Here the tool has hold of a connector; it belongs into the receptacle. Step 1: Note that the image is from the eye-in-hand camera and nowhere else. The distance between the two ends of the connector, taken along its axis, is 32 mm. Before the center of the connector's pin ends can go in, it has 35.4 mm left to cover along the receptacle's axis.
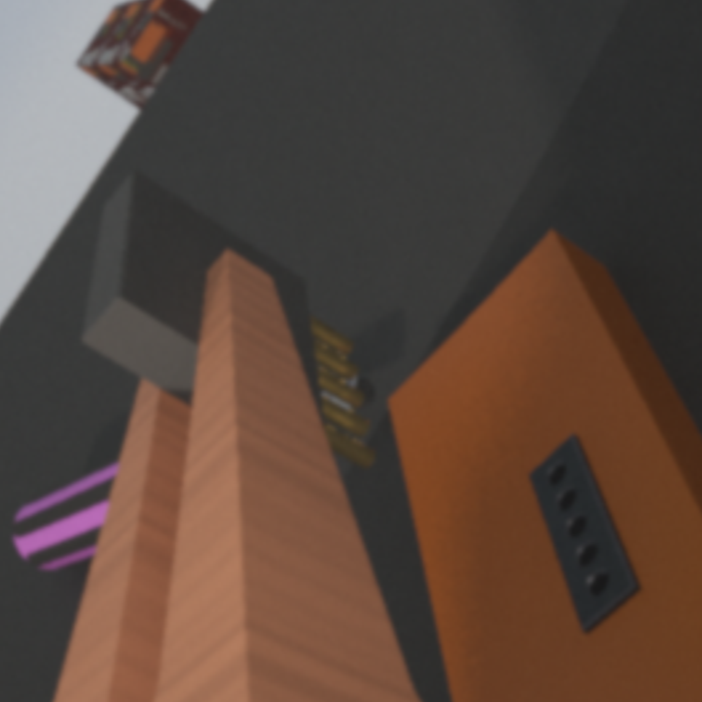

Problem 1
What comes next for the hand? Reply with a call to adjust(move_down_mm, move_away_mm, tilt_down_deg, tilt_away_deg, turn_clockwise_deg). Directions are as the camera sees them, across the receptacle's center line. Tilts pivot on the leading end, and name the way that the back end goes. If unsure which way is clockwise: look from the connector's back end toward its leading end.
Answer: adjust(0.2, 0.2, 0, 0, 0)
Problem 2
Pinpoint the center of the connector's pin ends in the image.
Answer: [358, 400]
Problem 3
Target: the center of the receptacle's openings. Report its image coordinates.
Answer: [576, 525]
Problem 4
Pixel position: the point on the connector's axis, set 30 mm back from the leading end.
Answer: [129, 260]
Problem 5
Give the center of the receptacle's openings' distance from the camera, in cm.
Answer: 15.2 cm
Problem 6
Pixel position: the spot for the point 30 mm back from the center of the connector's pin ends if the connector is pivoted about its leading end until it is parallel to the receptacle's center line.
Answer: [129, 260]
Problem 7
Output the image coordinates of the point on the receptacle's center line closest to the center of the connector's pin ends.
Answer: [356, 401]
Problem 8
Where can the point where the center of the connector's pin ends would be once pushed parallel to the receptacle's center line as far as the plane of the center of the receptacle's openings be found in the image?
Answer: [577, 524]
